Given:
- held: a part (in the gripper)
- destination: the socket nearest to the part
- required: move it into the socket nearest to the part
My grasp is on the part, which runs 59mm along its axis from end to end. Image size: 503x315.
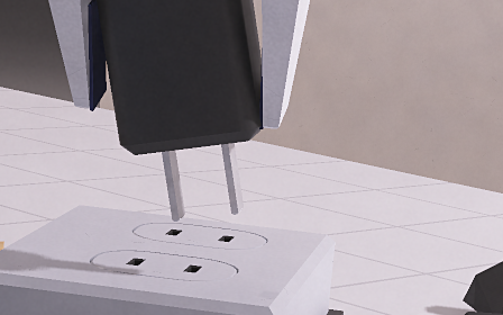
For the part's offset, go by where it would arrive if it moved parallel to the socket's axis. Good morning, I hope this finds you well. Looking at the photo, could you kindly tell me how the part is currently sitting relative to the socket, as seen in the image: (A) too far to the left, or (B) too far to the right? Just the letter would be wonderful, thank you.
B
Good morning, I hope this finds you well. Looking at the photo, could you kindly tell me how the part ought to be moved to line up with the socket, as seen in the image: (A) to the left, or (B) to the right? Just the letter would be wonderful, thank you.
A
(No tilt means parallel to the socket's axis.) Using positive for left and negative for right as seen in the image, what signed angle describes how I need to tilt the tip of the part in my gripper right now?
13°
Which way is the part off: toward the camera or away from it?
Toward the camera, 10 mm.
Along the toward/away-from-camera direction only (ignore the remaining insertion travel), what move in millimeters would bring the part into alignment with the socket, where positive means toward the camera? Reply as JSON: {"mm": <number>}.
{"mm": -10}
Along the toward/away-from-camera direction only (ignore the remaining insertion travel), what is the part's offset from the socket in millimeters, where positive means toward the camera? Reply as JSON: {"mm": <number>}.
{"mm": 10}
